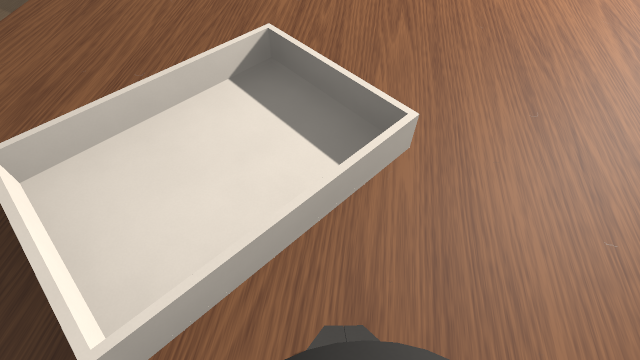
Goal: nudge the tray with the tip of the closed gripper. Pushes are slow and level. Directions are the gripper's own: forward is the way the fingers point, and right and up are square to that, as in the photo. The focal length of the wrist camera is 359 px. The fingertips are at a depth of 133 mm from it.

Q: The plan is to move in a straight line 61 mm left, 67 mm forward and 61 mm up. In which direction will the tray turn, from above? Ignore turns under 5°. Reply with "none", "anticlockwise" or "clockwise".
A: none

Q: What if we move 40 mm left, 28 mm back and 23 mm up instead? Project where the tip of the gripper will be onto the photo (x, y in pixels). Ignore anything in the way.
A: [209, 319]

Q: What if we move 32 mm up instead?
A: [344, 250]
